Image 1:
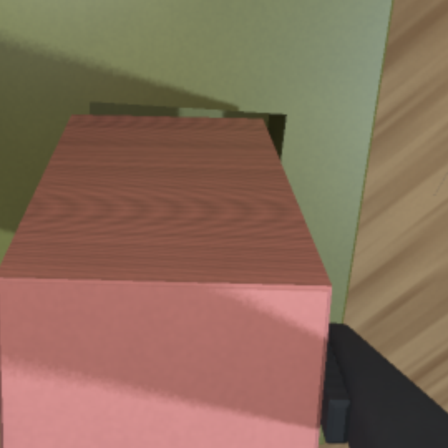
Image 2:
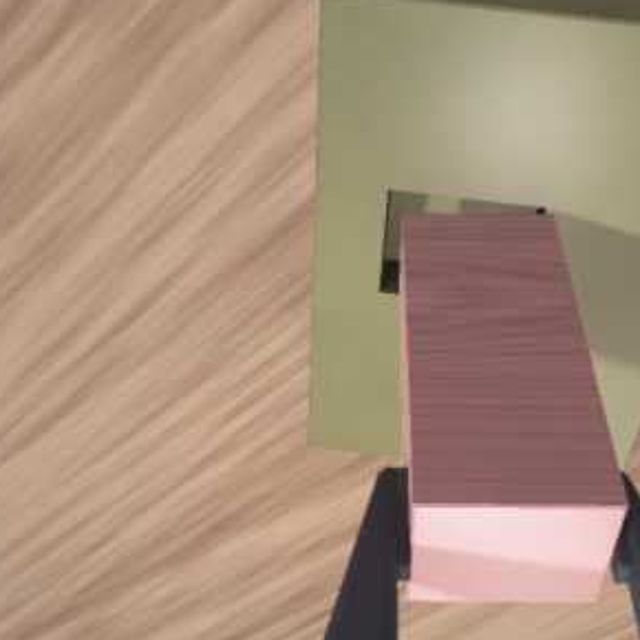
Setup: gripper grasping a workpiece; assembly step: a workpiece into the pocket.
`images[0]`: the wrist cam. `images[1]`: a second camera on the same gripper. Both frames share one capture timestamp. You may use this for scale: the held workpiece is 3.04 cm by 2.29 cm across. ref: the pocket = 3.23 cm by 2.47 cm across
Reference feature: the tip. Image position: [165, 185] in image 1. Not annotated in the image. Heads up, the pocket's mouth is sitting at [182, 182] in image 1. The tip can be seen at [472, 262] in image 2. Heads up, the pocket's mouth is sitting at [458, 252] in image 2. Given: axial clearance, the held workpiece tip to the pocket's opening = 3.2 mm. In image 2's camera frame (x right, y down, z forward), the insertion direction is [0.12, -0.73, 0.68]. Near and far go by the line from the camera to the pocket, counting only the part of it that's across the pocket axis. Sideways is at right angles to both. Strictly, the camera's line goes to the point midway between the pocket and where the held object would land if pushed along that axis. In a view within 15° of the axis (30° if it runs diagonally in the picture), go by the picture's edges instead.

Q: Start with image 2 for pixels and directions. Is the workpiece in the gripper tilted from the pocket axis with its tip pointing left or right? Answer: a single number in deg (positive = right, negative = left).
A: -5.9
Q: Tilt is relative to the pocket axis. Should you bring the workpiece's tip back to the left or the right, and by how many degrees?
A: The right, 5.9°
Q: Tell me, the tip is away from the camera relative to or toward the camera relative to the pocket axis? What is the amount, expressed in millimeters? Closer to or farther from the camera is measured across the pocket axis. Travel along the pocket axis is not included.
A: Away, 0.3 mm
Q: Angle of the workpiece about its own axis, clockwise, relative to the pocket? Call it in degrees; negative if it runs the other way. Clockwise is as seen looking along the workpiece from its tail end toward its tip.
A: -3.5
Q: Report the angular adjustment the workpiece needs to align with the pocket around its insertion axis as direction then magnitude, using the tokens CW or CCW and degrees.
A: CW 3.5
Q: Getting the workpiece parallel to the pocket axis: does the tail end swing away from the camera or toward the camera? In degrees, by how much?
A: Toward, 0.3°
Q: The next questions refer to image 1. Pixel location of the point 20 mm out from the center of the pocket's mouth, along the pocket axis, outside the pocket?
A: [197, 215]
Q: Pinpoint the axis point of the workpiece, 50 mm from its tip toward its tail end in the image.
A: [162, 289]
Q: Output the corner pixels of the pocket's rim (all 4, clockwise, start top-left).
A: [90, 101], [286, 114], [268, 257], [81, 248]
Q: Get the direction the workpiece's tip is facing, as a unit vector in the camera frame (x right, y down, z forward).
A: [0.03, -0.36, 0.93]
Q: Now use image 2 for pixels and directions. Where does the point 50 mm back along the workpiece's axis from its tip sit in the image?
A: [493, 422]
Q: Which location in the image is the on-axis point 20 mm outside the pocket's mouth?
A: [454, 306]
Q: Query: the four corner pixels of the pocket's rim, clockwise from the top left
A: [388, 189], [546, 207], [522, 309], [378, 292]
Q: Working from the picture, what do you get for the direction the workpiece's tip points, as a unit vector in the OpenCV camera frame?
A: [0.01, -0.73, 0.68]
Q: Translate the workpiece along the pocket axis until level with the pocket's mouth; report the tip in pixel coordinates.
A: [473, 254]
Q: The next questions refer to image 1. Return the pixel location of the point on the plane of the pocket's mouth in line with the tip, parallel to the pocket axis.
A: [163, 181]
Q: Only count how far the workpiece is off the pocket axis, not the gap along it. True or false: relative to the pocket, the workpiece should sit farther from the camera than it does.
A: True
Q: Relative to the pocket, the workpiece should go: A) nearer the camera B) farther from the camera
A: B
